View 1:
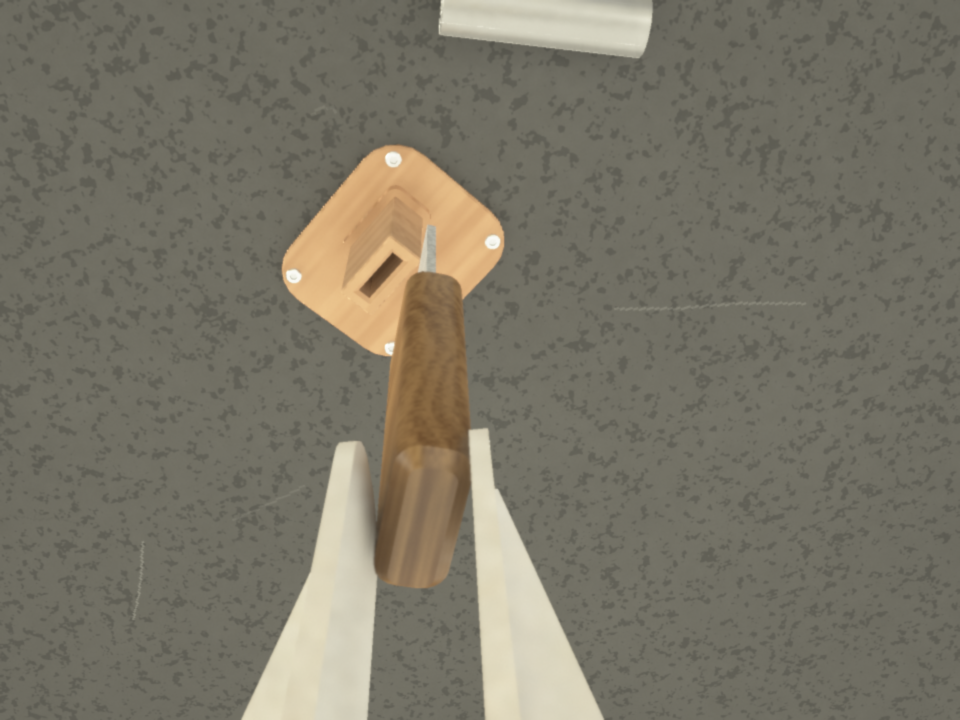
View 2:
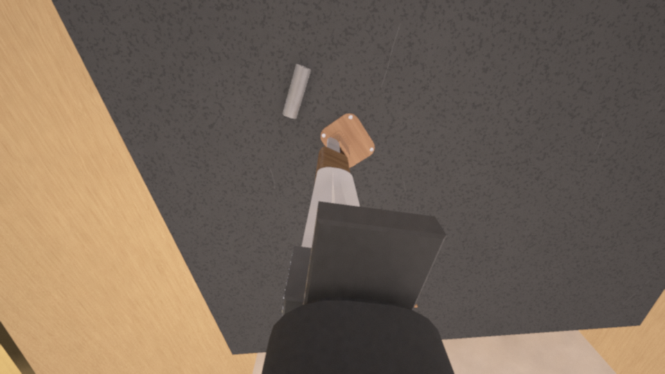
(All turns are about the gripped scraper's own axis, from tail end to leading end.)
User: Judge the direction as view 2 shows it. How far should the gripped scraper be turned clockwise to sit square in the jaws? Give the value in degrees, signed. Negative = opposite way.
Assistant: -17
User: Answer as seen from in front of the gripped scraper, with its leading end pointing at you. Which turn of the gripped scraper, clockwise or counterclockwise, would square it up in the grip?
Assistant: clockwise
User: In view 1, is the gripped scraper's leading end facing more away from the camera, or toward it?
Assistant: away
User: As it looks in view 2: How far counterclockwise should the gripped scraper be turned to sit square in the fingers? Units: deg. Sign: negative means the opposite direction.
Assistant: 17
